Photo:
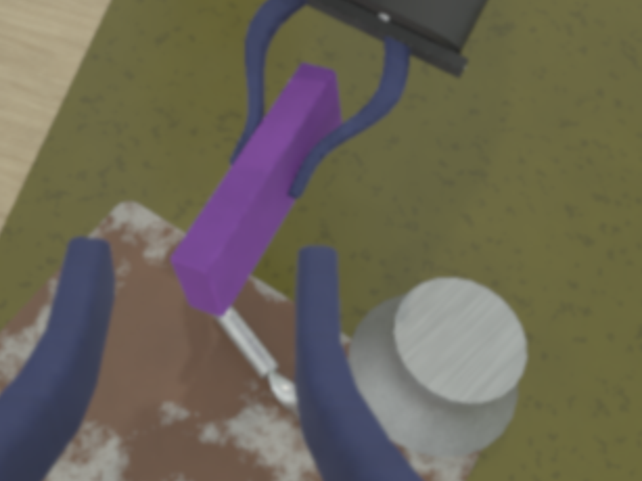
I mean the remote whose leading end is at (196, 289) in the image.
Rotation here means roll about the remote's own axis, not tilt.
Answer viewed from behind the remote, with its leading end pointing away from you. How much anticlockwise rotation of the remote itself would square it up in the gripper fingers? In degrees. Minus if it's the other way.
+18.1
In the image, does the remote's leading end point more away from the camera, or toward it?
Toward
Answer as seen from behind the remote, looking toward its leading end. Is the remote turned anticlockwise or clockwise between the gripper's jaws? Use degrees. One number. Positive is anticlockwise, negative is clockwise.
-18.1
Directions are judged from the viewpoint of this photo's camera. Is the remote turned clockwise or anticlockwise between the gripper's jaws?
Anticlockwise
